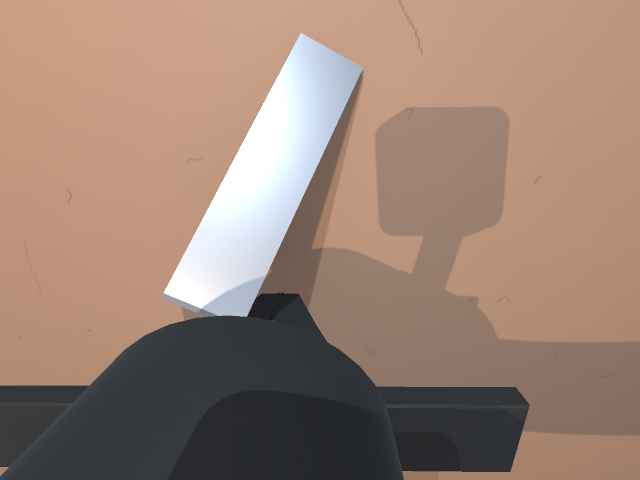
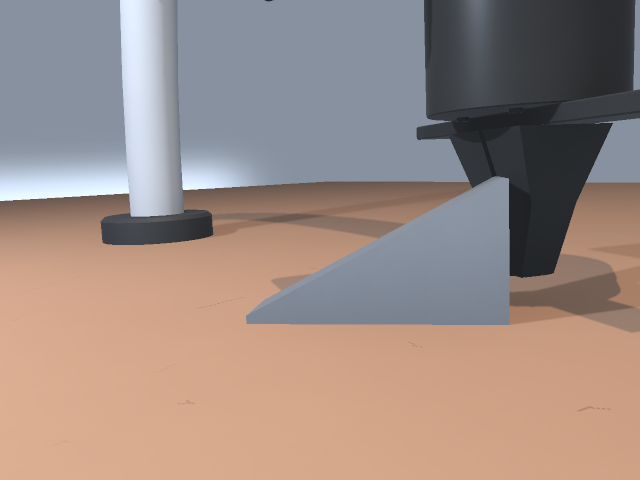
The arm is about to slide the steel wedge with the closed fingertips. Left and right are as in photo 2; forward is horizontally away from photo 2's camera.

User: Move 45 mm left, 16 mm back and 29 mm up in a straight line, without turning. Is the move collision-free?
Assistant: No.
